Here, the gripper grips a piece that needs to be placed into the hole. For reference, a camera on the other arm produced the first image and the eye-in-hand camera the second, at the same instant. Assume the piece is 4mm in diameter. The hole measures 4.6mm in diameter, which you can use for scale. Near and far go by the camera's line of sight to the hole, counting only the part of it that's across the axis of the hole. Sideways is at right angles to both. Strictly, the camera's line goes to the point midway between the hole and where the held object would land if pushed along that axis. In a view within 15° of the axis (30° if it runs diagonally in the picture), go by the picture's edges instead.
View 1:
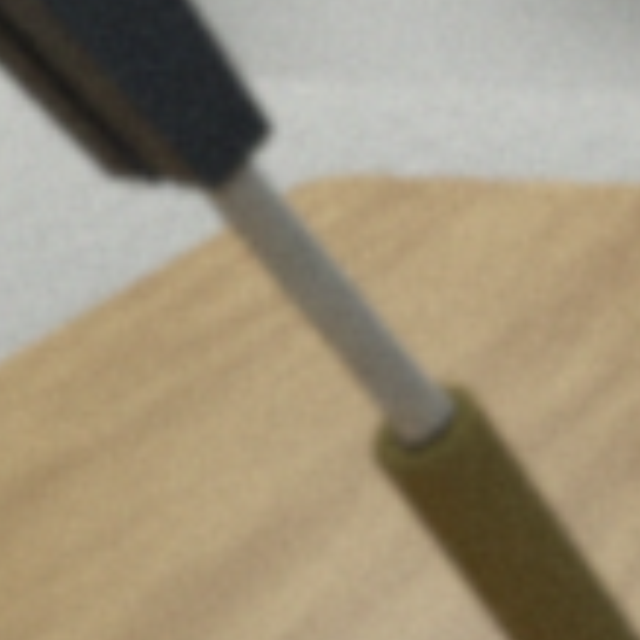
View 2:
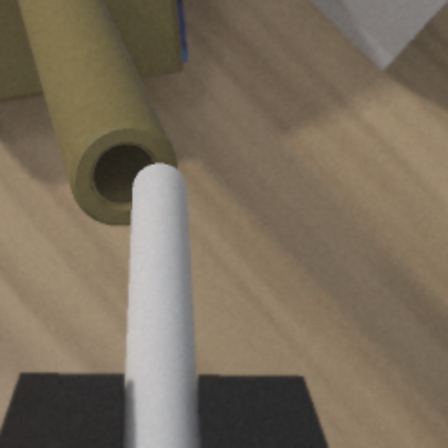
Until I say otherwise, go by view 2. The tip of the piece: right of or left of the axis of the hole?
Right

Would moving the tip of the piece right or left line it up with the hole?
Left

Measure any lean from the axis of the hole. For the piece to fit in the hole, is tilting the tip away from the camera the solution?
No

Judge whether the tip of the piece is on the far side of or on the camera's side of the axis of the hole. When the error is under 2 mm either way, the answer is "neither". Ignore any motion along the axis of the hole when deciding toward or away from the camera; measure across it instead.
neither

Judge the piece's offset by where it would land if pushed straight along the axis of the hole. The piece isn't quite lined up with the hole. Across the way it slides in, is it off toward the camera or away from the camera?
away
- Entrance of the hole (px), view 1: (421, 424)
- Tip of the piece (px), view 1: (426, 420)
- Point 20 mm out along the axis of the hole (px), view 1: (273, 218)
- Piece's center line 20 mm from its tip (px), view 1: (247, 200)
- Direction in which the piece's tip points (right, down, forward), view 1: [0.59, 0.72, 0.36]
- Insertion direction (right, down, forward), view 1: [0.50, 0.68, 0.53]
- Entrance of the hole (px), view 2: (125, 176)
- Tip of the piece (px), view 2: (160, 189)
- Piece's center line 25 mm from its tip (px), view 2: (161, 407)
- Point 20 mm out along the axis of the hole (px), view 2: (184, 333)
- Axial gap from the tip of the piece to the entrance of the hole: 2 mm
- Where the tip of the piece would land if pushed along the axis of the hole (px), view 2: (155, 178)
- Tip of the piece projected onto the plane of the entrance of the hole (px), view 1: (438, 437)
